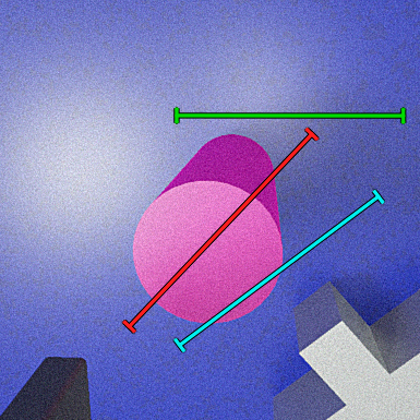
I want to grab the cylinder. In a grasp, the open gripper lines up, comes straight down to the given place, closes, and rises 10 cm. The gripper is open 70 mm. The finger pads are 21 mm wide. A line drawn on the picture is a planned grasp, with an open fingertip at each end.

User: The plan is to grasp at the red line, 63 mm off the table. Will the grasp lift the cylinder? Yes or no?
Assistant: Yes
